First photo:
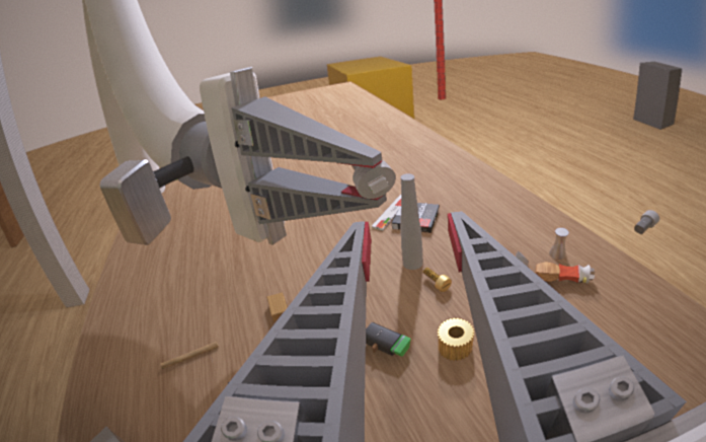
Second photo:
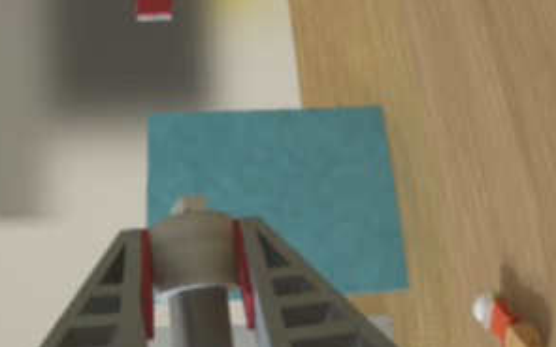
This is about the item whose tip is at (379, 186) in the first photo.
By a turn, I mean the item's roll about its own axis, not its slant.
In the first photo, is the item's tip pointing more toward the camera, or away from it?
Toward

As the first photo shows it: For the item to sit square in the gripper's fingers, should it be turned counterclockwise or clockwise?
Clockwise
